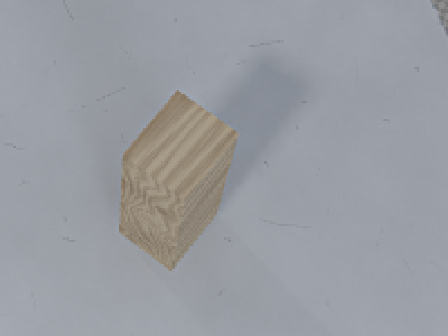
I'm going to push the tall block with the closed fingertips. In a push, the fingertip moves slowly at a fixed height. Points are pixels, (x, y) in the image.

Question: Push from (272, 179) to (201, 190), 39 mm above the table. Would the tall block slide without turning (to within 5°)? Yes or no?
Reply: Yes
